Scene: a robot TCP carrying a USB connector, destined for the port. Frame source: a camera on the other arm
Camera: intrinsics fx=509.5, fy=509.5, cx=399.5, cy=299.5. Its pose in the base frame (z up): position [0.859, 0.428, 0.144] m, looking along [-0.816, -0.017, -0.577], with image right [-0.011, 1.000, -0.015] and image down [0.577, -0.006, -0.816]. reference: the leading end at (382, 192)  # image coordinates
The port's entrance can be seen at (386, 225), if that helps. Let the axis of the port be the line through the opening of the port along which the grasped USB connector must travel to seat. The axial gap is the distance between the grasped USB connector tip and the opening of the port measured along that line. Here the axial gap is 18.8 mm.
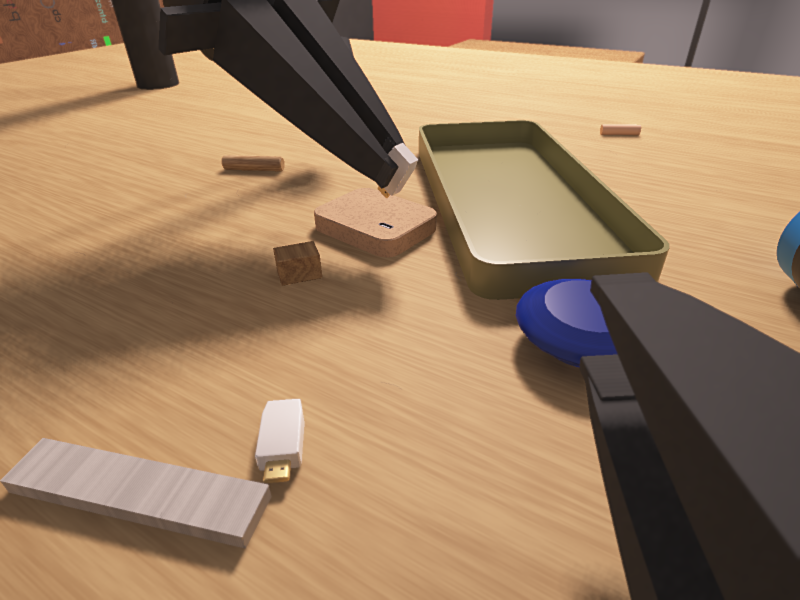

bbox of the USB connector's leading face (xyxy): [377, 187, 388, 198]
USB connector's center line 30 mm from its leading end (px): (404, 155)
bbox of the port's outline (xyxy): [379, 223, 392, 228]
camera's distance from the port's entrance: 29.4 cm
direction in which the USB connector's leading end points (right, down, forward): [-0.40, 0.46, 0.79]
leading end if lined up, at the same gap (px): (385, 194)
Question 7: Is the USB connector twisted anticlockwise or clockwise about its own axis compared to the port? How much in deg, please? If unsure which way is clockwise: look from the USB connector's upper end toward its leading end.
Can't tell exactly from this view: somewhere between 17.0 degrees clockwise and 14.0 degrees anticlockwise. I'd look again from closer, or from another side.
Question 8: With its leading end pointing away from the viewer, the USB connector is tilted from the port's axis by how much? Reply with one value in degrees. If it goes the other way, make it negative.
25.5
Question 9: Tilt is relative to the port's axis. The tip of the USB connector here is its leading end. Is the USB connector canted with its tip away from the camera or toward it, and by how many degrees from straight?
Tip away from the camera, 25.5°
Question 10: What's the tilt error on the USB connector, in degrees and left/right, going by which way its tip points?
23.5° left
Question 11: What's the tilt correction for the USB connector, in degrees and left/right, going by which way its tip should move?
23.5° right
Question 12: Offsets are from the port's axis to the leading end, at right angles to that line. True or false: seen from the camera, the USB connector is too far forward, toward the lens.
False
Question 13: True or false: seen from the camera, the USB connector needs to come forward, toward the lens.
True
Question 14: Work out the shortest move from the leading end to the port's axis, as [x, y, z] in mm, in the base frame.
[2.5, 1.4, 0.0]
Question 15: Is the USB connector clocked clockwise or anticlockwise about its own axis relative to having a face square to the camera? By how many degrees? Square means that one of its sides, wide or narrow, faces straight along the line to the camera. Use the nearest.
Unclear from this view: somewhere between 28.0 degrees clockwise and 4.0 degrees anticlockwise. I'd look again from closer, or from another side.
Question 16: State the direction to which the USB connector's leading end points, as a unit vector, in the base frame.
[-0.37, -0.42, -0.83]
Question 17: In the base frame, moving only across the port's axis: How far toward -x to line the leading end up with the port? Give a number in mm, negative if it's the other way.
-2.5
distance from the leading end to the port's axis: 2.8 mm
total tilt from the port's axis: 34.1 degrees
